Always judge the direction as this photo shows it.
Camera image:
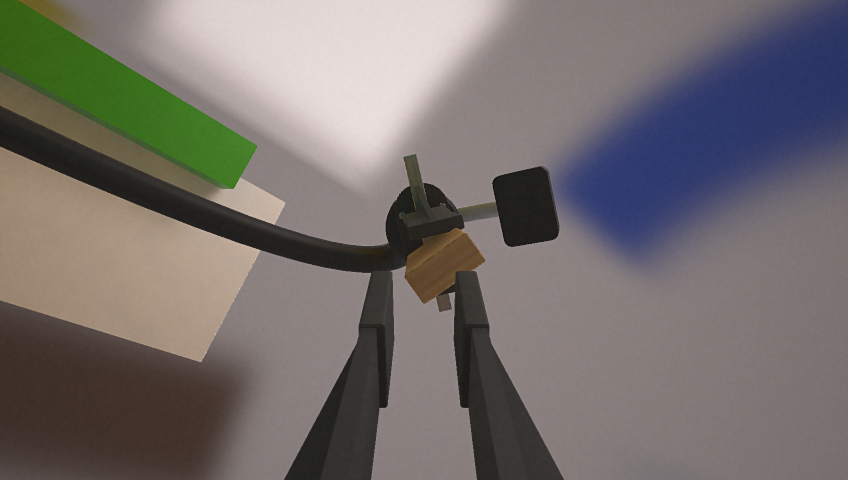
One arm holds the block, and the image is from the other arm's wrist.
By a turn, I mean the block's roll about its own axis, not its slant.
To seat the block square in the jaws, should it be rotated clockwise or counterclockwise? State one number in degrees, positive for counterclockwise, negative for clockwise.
-22.4
